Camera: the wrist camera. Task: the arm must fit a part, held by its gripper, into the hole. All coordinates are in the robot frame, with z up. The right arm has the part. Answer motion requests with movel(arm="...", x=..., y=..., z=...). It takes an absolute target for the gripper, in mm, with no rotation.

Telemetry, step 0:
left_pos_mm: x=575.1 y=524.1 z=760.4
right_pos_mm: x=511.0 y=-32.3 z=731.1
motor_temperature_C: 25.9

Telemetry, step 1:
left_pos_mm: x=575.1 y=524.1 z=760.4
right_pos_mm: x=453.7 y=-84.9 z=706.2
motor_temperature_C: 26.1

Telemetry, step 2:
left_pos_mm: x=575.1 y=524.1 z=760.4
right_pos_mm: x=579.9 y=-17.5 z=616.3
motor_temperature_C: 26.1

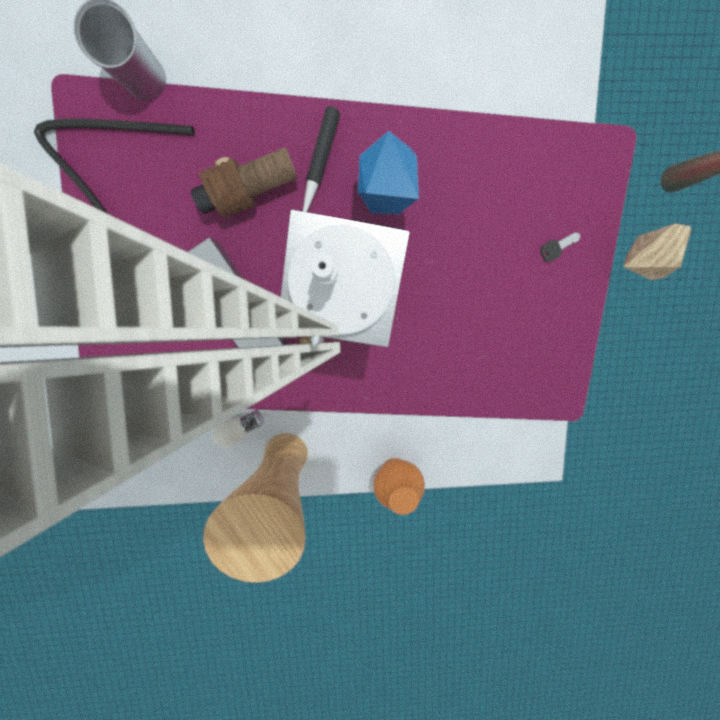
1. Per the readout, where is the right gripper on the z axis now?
616.3 mm
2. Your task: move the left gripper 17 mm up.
movel(arm="left", x=575.1, y=524.1, z=777.4)
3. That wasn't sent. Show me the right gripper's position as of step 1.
x=453.7 y=-84.9 z=706.2
